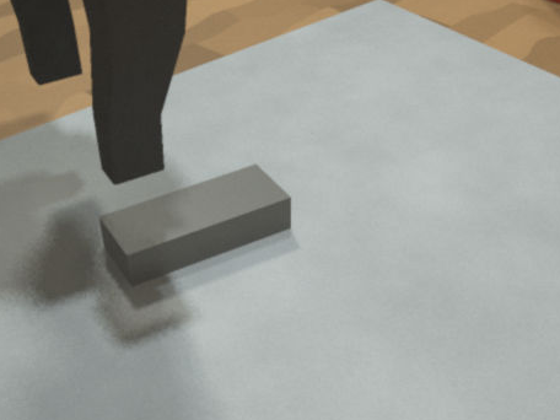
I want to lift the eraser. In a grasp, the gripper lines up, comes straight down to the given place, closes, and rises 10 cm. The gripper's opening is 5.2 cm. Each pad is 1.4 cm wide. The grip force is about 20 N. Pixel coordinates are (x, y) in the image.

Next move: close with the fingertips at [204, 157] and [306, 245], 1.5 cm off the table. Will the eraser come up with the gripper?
No.
